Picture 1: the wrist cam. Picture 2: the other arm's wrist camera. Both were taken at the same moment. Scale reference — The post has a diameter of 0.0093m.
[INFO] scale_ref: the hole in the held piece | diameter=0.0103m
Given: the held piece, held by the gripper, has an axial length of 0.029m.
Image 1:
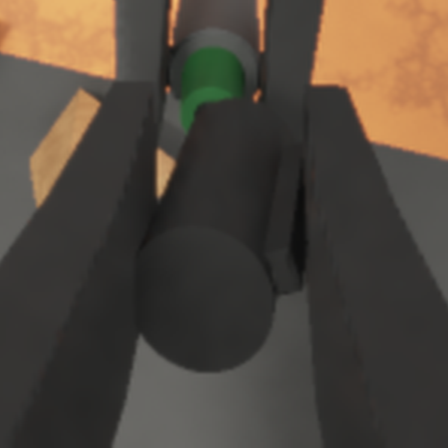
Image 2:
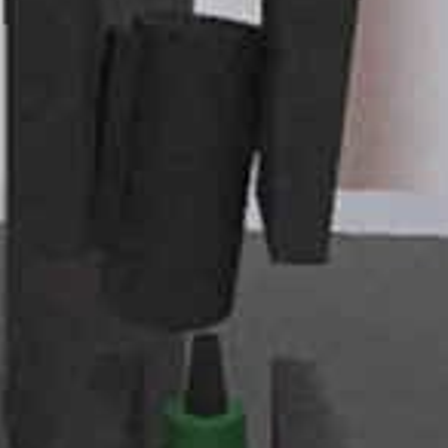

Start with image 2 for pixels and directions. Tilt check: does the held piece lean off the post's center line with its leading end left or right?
Left
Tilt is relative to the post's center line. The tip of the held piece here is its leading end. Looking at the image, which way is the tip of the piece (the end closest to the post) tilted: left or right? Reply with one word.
left
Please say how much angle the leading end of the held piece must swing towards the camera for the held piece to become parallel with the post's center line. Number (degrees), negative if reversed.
5.4
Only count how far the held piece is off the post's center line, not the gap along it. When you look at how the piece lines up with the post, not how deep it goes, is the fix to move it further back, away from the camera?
Yes
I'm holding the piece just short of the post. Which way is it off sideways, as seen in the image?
Left.
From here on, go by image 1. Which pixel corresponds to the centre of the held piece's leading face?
(241, 151)
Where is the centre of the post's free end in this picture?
(208, 146)
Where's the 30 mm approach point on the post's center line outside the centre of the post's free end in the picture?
(196, 324)
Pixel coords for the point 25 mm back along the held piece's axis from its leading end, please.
(206, 275)
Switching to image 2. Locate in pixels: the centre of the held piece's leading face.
(165, 300)
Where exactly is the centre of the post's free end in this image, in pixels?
(206, 337)
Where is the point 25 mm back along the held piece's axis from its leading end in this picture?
(198, 59)
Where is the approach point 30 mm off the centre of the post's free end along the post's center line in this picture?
(206, 50)
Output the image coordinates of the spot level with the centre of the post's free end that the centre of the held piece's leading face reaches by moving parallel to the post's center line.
(165, 346)
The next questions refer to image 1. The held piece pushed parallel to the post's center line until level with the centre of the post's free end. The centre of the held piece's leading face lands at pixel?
(241, 130)
